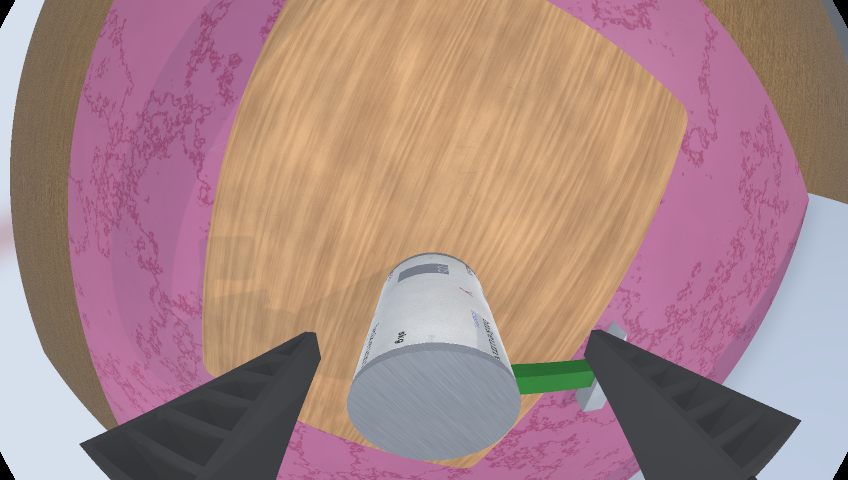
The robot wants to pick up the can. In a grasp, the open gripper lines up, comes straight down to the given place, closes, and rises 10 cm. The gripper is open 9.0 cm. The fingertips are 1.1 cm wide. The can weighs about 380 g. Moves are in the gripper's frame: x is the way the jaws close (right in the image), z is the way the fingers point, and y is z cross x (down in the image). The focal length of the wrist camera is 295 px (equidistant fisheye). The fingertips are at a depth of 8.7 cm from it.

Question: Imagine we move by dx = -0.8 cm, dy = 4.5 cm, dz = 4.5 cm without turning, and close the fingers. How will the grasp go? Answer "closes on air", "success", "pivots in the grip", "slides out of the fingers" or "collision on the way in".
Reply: success

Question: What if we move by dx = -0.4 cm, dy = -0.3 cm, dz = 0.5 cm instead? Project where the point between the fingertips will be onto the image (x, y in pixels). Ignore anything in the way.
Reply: (444, 335)

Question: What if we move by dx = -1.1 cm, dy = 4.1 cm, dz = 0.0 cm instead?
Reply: (423, 431)

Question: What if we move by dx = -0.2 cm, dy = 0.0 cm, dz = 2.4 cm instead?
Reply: (447, 313)

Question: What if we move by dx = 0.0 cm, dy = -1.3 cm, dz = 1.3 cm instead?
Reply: (457, 297)

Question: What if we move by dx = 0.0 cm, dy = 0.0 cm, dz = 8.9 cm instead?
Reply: (445, 257)

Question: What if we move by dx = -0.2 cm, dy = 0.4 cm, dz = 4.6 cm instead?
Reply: (445, 298)

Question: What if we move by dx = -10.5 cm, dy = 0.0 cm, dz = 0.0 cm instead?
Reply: (188, 324)

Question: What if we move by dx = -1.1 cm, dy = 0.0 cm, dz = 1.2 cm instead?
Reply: (424, 330)
